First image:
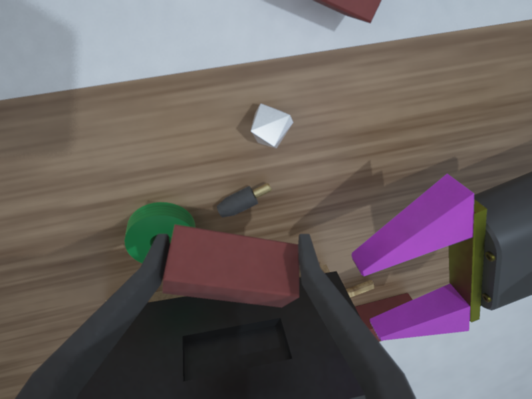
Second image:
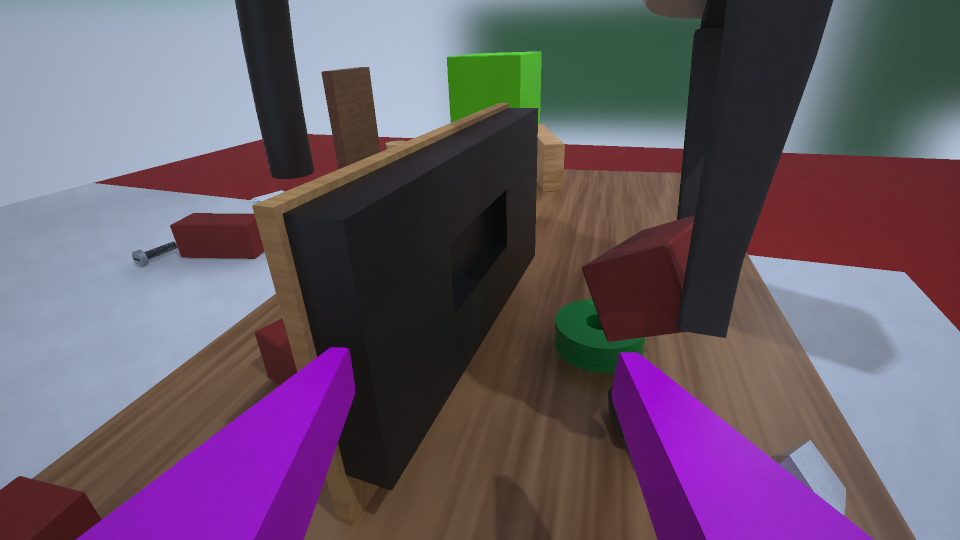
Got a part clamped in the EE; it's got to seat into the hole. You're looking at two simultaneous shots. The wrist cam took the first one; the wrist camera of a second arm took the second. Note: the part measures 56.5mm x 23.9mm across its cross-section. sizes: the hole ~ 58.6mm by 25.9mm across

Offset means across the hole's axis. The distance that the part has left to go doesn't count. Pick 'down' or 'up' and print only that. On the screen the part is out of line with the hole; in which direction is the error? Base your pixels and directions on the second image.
down
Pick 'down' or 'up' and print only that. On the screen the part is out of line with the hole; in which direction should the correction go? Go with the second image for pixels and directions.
up
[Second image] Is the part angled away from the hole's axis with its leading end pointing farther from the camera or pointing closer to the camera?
Farther
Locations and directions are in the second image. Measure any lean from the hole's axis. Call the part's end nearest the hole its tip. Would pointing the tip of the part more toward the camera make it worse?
No
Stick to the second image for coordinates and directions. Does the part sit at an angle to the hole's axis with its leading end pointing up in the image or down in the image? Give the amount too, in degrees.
Down, 20°
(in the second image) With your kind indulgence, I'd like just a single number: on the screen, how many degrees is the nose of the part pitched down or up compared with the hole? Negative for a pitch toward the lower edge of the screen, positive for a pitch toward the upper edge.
-20°
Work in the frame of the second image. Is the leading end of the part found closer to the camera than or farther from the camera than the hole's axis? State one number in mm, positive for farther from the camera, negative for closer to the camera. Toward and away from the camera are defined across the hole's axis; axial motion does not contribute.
4.0
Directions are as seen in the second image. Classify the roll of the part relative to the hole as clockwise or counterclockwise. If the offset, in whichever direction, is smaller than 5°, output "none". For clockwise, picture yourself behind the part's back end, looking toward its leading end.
Clockwise
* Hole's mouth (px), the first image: (235, 347)
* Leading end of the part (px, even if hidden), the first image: (226, 275)
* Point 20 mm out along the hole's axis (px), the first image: (234, 326)
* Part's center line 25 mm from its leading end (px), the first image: (237, 260)
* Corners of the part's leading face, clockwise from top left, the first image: (174, 246), (280, 261), (279, 305), (164, 292)
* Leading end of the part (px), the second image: (625, 279)
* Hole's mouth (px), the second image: (483, 245)
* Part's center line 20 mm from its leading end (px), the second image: (684, 265)
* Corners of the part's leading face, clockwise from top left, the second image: (582, 269), (639, 233), (657, 286), (605, 338)
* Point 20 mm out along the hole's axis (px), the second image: (535, 251)
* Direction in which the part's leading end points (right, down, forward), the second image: [-0.73, 0.23, 0.64]
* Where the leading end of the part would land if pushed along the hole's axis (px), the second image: (484, 260)
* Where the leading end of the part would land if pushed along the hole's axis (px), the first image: (232, 336)
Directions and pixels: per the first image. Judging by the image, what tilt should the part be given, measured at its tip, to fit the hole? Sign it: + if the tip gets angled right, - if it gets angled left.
11°
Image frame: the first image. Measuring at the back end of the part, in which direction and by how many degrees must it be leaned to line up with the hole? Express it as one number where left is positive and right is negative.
+11°
